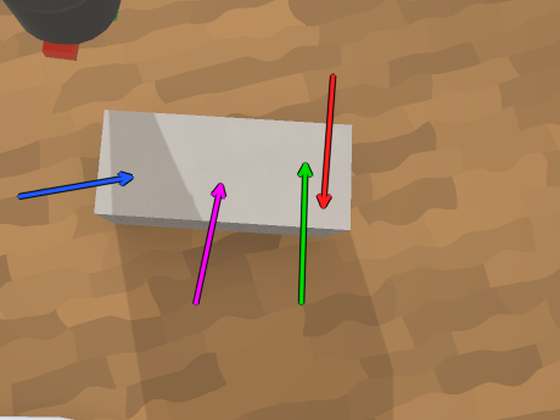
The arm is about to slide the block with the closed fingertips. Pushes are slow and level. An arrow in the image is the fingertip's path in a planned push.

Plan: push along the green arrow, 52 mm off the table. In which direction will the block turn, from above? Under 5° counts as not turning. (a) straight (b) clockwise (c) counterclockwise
c
